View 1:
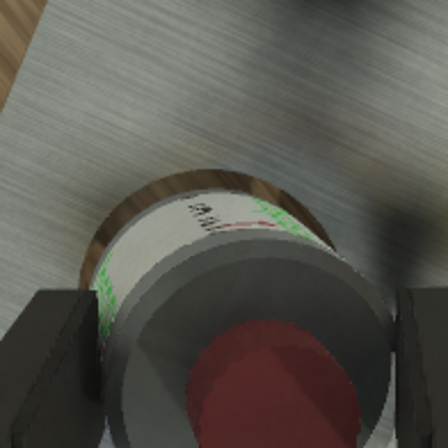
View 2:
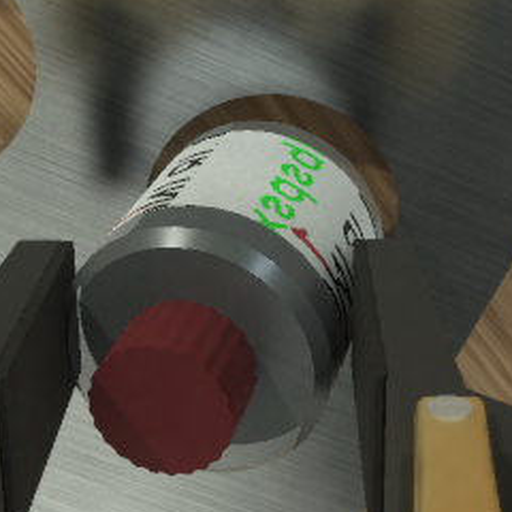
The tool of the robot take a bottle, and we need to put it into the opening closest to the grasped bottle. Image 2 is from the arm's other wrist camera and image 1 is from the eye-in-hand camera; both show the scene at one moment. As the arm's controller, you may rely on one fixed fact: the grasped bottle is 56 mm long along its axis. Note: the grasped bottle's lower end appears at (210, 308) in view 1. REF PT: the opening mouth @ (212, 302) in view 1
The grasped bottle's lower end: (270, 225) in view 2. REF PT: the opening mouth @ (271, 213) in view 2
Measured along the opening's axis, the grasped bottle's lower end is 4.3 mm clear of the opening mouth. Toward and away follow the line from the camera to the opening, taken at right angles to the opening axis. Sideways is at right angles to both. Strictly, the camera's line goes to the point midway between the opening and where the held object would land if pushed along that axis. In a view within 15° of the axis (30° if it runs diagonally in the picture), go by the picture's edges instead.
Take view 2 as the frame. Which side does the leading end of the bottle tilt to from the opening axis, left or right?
right
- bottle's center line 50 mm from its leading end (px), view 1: (271, 408)
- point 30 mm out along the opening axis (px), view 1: (192, 355)
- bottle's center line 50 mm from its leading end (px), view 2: (174, 386)
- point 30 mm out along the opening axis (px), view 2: (268, 300)
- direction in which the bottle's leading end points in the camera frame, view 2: [0.23, -0.40, 0.89]
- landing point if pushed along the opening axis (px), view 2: (270, 214)
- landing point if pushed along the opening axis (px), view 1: (213, 301)
